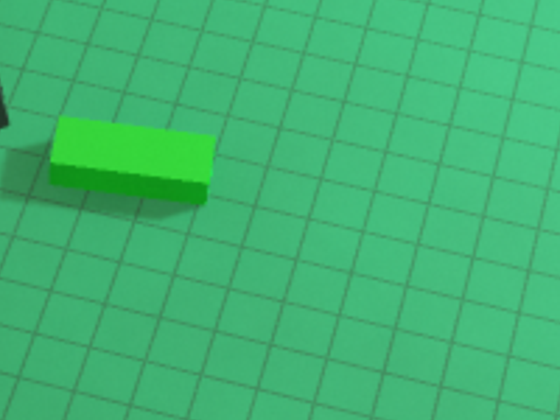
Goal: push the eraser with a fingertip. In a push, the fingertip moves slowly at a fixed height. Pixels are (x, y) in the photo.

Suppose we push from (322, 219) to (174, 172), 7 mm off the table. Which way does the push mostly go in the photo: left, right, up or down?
left

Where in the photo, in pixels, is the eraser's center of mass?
(132, 160)

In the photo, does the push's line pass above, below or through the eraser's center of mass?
Through it

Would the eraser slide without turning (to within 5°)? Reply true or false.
true
